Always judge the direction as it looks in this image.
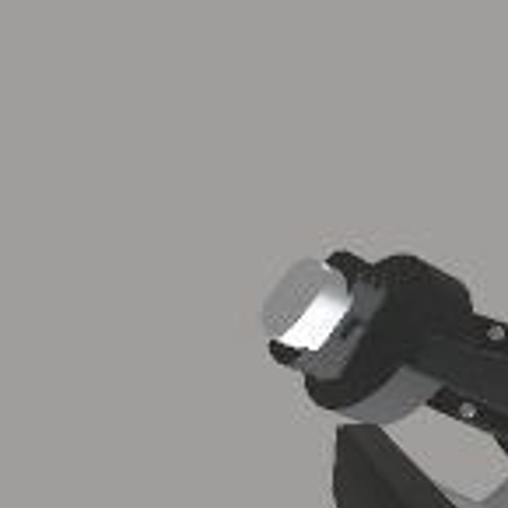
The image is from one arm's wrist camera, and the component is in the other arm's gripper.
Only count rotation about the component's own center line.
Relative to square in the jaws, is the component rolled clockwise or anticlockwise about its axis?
clockwise

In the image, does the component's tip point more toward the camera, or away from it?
toward
